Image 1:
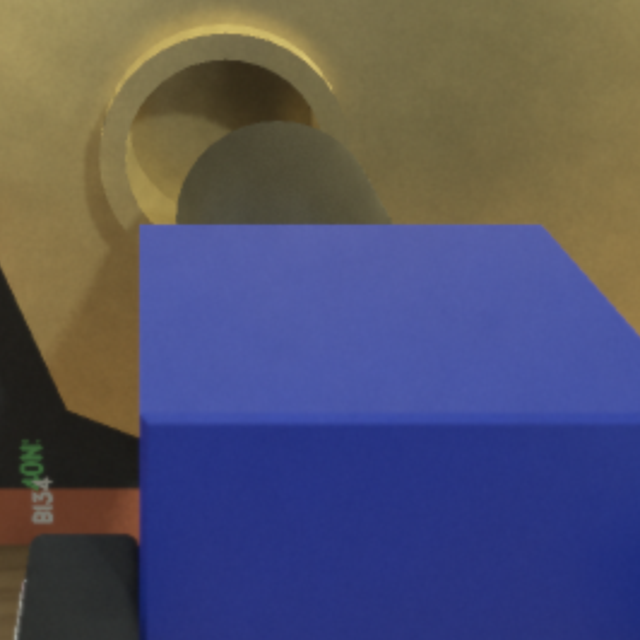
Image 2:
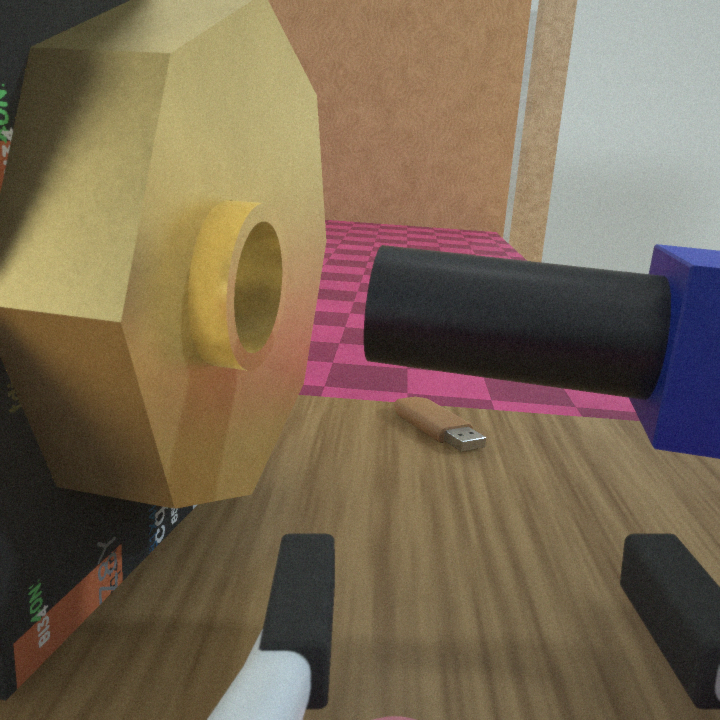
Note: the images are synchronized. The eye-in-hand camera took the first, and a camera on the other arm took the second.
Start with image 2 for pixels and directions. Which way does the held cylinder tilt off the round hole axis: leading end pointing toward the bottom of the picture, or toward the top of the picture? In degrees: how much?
Up, 0.6°

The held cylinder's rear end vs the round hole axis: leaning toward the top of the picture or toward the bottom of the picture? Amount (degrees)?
Down, 0.6°

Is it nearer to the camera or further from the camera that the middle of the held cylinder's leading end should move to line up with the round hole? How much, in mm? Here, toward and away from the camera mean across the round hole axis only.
Nearer, 6.1 mm

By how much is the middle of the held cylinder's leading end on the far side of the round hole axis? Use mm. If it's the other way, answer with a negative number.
6.1

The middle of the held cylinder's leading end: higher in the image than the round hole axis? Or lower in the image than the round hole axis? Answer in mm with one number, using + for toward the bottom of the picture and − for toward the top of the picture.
0.6

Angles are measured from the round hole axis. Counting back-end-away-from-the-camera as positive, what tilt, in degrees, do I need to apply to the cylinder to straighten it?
-1.7 degrees
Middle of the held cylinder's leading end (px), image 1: x=275, y=218
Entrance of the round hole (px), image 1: x=224, y=158
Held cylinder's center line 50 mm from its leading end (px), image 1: x=321, y=371
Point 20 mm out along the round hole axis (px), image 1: x=229, y=194
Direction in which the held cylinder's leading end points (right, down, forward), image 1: [0.00, -0.26, 0.97]
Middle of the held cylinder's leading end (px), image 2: x=376, y=303
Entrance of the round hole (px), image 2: x=260, y=287
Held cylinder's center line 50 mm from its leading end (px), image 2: x=611, y=332
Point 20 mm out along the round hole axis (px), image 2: x=348, y=297
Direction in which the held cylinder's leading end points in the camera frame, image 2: [-0.98, -0.13, 0.18]
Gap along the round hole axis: 25.0 mm
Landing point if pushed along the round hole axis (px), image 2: x=269, y=291
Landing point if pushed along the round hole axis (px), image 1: x=264, y=170

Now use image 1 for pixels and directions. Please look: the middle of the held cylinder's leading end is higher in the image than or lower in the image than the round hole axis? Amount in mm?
Lower, 1.8 mm

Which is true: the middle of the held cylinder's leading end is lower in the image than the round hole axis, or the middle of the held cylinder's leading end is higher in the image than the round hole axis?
Lower

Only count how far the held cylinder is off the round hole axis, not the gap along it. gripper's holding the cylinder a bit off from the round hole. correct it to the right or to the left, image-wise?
to the left

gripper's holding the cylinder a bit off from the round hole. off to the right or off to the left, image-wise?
to the right
